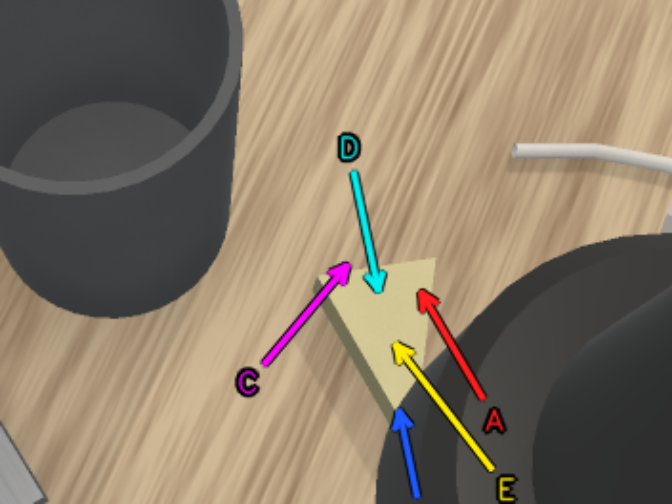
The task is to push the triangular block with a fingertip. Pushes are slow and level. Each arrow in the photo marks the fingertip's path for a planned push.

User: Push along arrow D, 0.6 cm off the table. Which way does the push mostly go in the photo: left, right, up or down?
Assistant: down

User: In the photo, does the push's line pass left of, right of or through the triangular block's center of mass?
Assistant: Through it

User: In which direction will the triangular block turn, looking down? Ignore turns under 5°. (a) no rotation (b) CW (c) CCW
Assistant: a
